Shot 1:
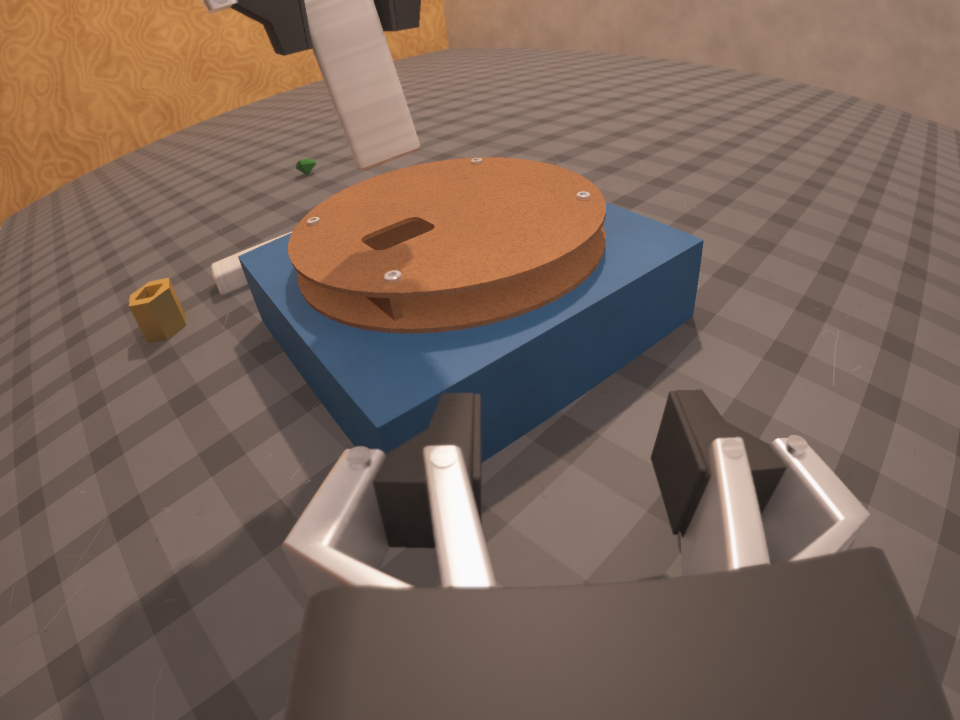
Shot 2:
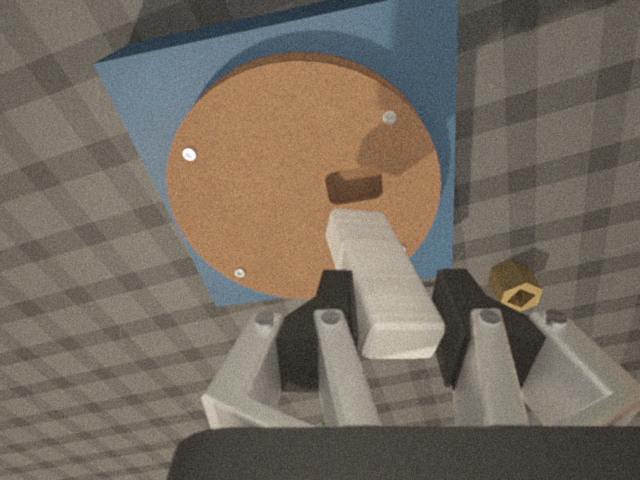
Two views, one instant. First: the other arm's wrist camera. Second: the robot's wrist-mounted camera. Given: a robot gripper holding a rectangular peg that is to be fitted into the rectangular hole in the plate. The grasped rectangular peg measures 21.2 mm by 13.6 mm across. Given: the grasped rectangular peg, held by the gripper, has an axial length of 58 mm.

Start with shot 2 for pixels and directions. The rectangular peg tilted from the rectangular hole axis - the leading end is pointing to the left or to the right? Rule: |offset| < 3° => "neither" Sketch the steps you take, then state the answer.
Leading end at (354, 224)
50 mm back along its center line: (395, 321)
If it were straight, that would be at (366, 327)
The difference has a component of 29.6 px to the right
At about 3.63 px/mm, that's 29.6 / 3.63 = 8.2 mm
Its rear end leans asin(8.2 / 50) = 9° that way, so its leading end points to the left
So: Left

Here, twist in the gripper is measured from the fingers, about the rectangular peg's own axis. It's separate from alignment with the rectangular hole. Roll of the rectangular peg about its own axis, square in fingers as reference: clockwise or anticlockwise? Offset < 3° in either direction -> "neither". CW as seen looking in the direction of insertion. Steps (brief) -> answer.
Across its leading end, its midline runs from (330, 222) to (377, 225)
Square in the fingers, that would run from (329, 226) to (378, 221)
So it's rolled about 11° clockwise
So: Clockwise

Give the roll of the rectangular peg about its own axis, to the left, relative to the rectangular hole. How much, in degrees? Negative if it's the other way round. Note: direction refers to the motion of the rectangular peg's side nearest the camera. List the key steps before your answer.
Across its leading end, its midline runs from (330, 222) to (377, 225)
Matched to the rectangular hole, that would run from (330, 230) to (378, 218)
So it's rolled about 22° to the right
So: -22
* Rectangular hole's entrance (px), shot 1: (397, 232)
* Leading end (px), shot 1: (388, 155)
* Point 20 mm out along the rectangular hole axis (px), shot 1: (387, 179)
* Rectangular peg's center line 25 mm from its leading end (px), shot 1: (363, 86)
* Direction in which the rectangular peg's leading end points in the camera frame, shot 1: [0.23, 0.68, 0.69]
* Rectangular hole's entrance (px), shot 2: (354, 186)
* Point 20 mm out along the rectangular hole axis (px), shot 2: (357, 211)
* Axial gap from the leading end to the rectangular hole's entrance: 28.3 mm
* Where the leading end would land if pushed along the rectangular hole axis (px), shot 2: (349, 186)
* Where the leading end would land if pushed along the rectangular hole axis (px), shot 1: (402, 230)

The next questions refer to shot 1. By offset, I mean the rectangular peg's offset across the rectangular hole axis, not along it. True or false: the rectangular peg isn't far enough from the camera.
False

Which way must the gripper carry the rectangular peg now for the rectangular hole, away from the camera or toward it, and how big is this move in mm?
Toward the camera, 0.8 mm.
